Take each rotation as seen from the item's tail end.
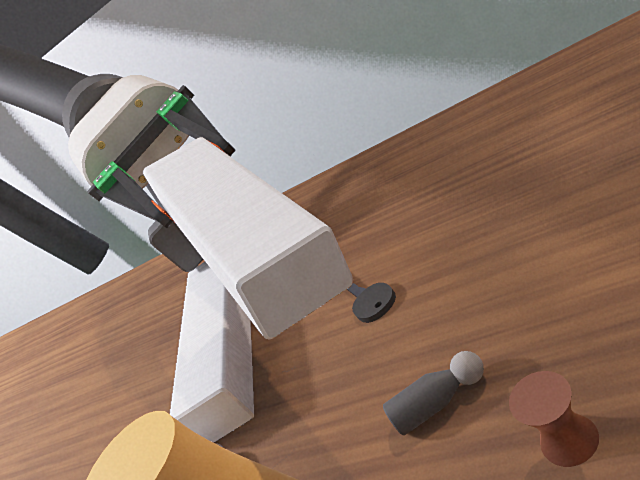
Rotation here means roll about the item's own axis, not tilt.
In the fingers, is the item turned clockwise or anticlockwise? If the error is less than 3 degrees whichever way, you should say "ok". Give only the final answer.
Anticlockwise

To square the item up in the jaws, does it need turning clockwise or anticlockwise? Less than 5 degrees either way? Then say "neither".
Clockwise
